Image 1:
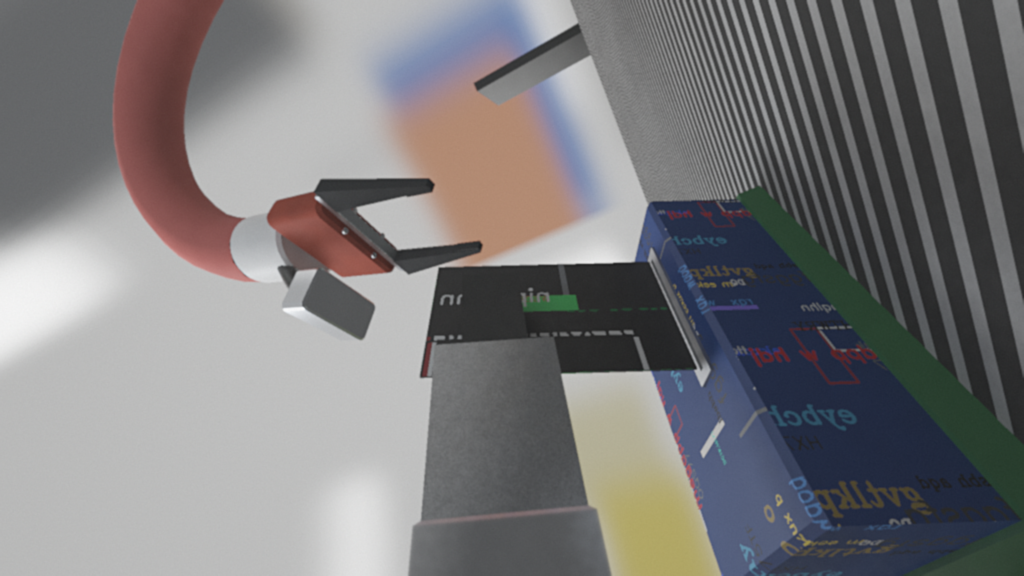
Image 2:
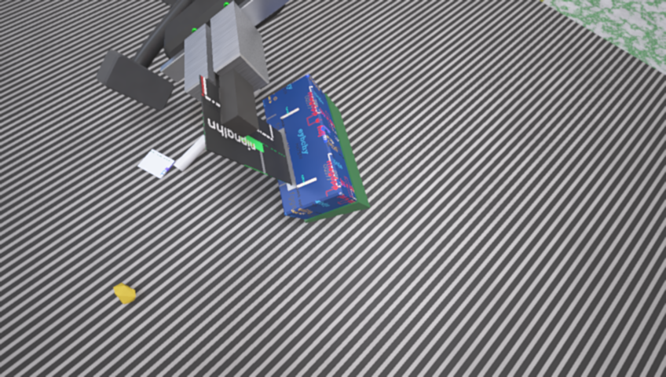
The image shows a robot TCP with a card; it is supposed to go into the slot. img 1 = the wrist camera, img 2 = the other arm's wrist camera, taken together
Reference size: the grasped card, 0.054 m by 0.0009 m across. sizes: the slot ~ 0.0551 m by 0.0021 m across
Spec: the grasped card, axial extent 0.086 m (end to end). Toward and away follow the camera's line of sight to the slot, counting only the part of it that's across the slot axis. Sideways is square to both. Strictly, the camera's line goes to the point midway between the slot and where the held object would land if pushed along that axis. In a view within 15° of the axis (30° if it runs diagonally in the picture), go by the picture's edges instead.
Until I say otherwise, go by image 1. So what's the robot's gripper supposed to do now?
It's lined up and straight, so push it straight in.
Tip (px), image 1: [670, 308]
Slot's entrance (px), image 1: [673, 307]
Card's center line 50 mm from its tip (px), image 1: [530, 312]
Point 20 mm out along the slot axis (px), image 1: [617, 308]
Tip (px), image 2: [285, 157]
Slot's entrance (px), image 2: [285, 158]
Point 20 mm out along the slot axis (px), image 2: [272, 150]
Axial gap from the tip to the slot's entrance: 1.0 mm
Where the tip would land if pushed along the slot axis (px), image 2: [286, 157]
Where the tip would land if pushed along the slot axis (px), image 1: [672, 308]
